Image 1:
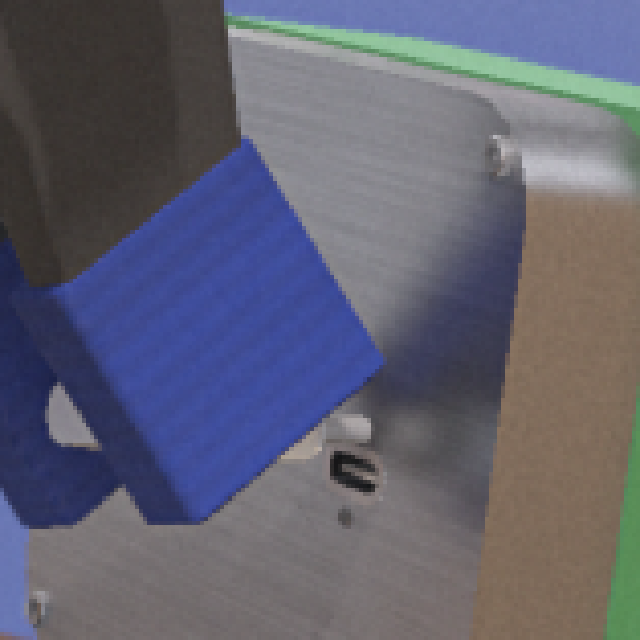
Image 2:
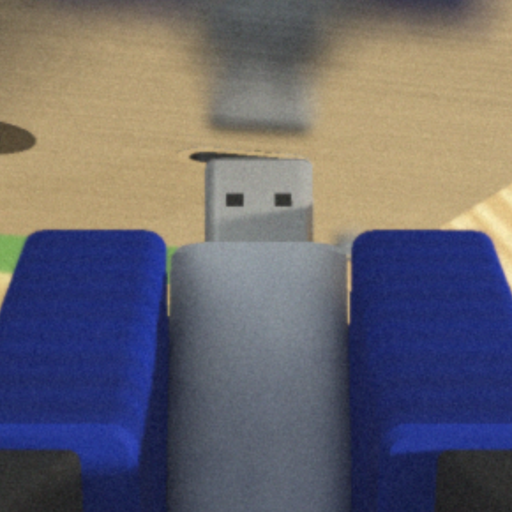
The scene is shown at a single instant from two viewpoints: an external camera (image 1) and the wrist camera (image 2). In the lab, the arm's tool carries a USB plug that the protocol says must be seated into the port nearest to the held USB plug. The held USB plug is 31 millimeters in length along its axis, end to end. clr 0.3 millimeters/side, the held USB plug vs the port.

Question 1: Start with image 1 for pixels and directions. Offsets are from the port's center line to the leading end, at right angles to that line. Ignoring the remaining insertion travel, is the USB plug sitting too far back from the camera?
No.
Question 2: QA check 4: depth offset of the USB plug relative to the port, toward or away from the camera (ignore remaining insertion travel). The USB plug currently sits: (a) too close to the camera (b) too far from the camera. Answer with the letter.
a
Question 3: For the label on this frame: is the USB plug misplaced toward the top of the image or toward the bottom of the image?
Top
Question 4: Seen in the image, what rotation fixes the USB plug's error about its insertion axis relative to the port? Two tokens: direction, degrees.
clockwise 13
